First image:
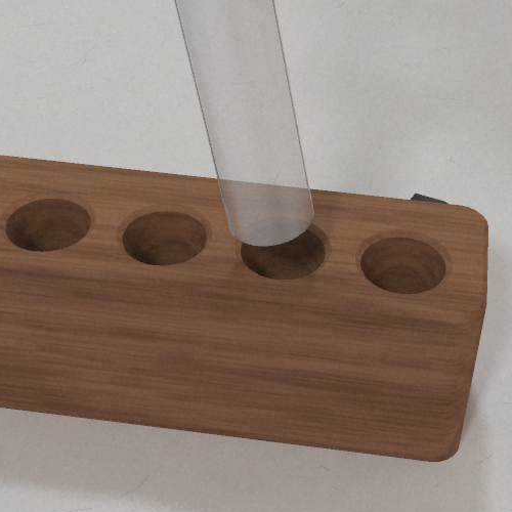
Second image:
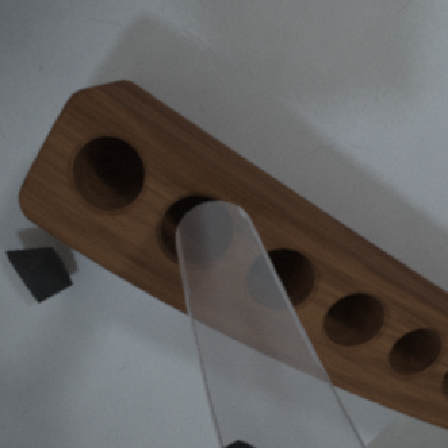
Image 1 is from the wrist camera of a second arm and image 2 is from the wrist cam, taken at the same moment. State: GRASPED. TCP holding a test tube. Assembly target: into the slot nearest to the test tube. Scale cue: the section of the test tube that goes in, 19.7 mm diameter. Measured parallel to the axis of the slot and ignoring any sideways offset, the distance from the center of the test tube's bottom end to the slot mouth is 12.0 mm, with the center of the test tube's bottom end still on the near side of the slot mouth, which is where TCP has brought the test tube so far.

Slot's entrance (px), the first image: (283, 247)
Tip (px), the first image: (272, 222)
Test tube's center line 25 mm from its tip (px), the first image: (252, 128)
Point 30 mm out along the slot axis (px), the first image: (286, 144)
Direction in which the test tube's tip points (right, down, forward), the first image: [0.16, 0.78, 0.60]
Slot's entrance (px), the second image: (197, 232)
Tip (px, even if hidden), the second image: (214, 235)
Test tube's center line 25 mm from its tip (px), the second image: (234, 296)
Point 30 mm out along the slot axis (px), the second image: (194, 282)
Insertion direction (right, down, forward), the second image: [-0.24, -0.27, 0.93]
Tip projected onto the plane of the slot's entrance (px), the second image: (214, 219)
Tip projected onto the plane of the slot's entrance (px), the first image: (271, 261)

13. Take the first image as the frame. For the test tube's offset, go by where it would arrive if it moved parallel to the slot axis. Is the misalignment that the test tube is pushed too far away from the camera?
No

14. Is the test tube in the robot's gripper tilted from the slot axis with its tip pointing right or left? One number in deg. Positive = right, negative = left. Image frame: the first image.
11

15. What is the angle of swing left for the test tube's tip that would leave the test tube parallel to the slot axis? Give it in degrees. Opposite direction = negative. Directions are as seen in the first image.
11

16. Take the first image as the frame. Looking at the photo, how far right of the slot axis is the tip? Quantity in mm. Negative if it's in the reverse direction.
-2.6

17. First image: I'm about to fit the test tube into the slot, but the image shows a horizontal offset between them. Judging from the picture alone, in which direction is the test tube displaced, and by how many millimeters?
Left, 2.6 mm.

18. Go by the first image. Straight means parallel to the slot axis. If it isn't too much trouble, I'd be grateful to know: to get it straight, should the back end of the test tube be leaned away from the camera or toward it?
Toward

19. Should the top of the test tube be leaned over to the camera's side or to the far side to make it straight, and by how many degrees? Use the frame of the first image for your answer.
To the camera's side, 5 degrees.
